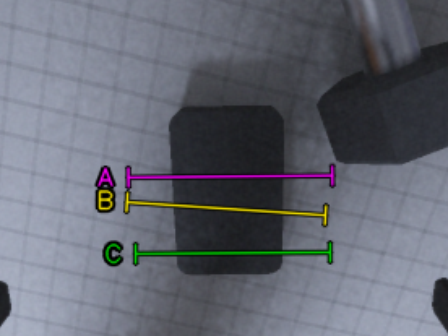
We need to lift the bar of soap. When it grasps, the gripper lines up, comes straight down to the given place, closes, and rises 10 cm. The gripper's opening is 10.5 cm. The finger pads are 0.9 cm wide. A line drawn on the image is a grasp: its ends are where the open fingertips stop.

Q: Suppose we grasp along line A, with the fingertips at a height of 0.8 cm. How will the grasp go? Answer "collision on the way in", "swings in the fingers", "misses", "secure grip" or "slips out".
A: secure grip
